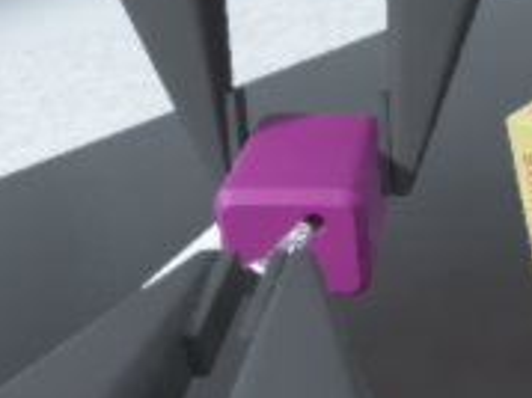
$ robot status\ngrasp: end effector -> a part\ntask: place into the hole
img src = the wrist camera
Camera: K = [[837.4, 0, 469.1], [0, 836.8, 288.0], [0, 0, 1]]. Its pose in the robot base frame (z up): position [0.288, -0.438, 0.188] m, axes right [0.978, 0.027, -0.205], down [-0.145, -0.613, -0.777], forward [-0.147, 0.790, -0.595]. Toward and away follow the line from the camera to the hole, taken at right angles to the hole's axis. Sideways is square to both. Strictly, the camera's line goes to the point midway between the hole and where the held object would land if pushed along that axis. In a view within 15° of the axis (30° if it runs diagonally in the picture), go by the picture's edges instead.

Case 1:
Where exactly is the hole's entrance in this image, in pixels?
[314, 223]

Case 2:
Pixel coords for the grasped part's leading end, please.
[304, 230]

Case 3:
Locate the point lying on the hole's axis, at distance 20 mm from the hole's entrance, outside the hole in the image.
[293, 287]

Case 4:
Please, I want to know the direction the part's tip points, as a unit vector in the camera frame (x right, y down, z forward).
[0.11, -0.36, 0.92]

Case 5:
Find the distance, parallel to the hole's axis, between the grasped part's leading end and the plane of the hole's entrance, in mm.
7.5 mm

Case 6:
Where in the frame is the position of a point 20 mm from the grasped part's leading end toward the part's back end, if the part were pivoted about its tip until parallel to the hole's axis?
[279, 299]

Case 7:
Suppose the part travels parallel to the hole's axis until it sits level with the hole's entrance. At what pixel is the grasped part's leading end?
[311, 208]

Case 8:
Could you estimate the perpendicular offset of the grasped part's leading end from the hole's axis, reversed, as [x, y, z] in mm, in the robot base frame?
[-0.4, -0.2, -2.9]

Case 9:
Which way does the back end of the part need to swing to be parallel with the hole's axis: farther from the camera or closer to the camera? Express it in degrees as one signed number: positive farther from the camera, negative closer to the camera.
10.1

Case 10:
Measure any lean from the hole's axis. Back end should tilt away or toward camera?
away

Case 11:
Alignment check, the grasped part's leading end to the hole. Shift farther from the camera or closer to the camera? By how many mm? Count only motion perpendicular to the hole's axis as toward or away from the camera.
Farther, 2.6 mm

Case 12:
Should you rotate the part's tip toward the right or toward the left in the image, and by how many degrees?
Toward the left, 9.9°

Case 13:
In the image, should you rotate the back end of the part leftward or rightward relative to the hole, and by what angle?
Rightward, 9.9°

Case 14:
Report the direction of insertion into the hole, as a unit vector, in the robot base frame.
[-0.02, 1.00, -0.05]

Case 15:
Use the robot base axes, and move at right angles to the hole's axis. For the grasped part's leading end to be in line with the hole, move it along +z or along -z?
-z

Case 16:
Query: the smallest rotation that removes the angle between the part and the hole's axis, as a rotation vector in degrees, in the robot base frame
[14, 0, 3]
